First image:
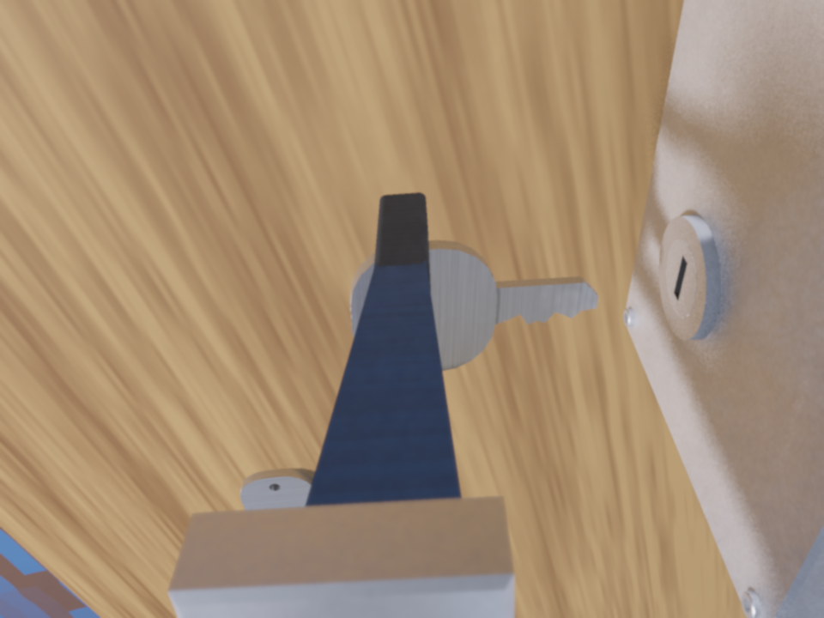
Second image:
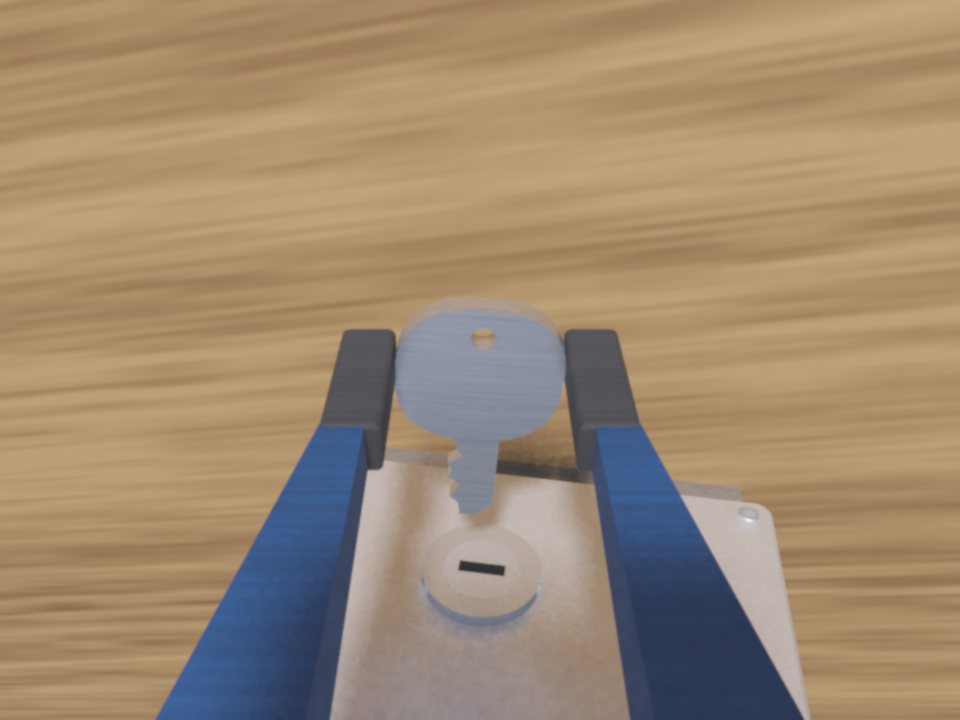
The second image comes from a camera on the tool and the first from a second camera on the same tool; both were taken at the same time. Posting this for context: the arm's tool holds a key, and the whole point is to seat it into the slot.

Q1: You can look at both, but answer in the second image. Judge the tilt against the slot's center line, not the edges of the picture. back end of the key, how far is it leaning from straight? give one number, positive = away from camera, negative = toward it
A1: -3.3°
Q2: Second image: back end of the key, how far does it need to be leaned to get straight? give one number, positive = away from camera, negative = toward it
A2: +3.3°
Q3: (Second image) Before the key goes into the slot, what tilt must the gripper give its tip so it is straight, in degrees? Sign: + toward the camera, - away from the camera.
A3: +3.3°
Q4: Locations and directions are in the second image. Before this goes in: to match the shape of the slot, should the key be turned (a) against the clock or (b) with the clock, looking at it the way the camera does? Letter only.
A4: b
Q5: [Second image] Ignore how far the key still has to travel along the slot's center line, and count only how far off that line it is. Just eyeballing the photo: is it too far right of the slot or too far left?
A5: It's too far left.
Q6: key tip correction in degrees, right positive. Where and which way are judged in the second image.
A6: 2.3
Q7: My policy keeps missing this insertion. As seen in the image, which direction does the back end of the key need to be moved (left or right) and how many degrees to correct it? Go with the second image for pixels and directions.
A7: Left, 2.3 degrees
